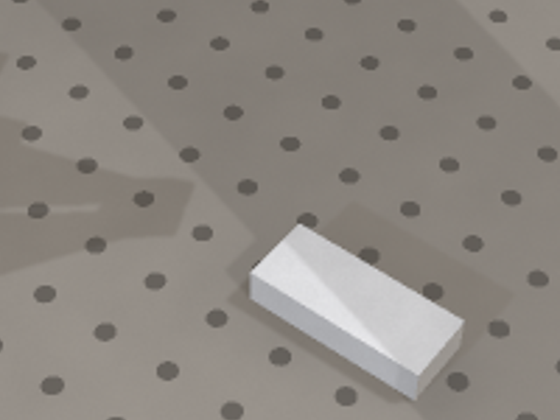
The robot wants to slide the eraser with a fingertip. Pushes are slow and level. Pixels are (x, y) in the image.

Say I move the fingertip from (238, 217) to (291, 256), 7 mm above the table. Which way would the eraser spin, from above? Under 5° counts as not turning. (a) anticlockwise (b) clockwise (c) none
c
